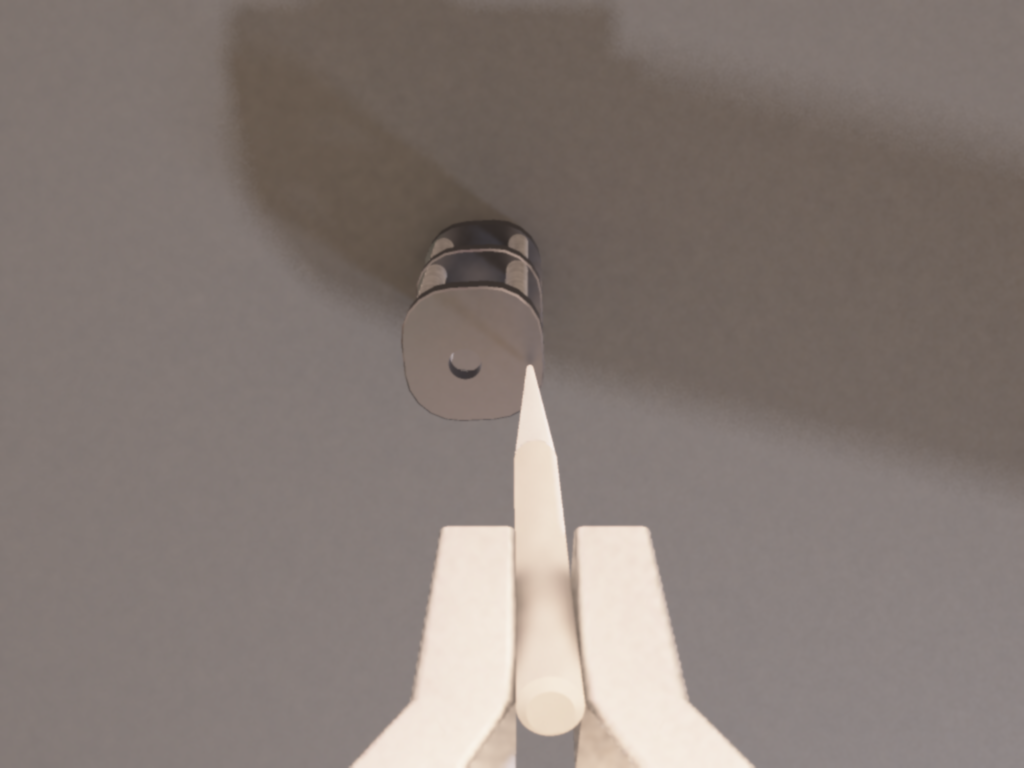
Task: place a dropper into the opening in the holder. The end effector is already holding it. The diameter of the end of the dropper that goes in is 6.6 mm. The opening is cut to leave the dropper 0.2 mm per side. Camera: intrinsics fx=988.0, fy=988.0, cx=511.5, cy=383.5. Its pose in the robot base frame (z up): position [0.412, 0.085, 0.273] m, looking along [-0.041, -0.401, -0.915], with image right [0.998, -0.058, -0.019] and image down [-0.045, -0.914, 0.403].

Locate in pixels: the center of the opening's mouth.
[465, 364]
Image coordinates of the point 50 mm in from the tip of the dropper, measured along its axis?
[535, 455]
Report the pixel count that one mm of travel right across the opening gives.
4.7
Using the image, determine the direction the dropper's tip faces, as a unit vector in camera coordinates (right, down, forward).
[0.00, -0.30, 0.95]
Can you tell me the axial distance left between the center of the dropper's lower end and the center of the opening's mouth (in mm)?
2.0 mm
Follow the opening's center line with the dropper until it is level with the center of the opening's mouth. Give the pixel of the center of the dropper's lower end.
[529, 364]
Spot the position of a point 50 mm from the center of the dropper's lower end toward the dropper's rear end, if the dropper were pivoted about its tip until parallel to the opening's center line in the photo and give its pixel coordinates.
[529, 485]
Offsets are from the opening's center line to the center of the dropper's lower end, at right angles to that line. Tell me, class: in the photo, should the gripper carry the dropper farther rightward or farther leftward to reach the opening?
It should carry it farther leftward.
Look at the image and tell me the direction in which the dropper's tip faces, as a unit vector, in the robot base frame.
[-0.03, -0.11, -0.99]
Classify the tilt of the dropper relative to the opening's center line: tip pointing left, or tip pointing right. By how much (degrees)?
left, 1 degree
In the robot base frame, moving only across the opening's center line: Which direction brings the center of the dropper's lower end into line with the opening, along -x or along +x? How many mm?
-x, 13.9 mm
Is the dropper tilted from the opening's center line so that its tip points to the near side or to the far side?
far side
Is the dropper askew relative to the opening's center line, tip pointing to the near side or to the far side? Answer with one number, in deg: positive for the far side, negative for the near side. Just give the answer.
6
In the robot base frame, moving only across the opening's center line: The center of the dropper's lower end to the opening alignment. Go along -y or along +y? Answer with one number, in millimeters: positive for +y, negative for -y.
0.7
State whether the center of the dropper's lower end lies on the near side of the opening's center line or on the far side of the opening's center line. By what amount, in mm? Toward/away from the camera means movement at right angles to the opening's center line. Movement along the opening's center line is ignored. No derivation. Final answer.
near side, 1.2 mm
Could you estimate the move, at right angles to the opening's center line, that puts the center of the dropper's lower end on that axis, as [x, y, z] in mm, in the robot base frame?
[-13.9, 0.7, 0.0]
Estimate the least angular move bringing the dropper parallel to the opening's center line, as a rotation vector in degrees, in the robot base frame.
[6, -1, 0]
